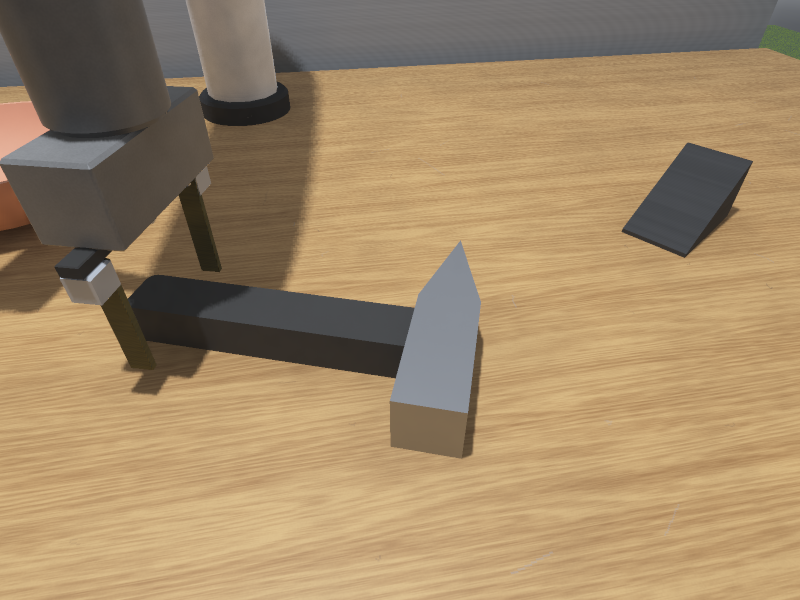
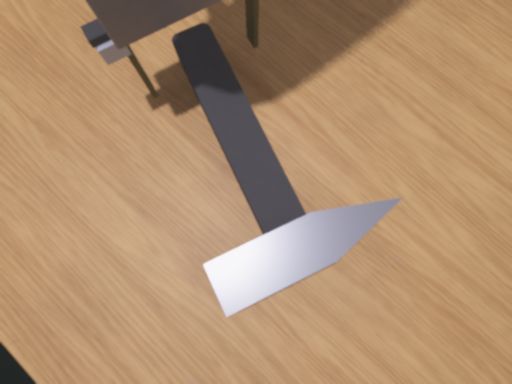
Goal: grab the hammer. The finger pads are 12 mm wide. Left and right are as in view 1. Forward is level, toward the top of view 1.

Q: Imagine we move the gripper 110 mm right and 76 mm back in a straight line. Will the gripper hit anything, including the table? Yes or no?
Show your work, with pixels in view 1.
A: Path of the gripper's tip: (181, 313) to (382, 431)
Height above the table: 11 mm to 11 mm
After 58 mm, a finger hits the hammer at (268, 289).
Answer: Yes
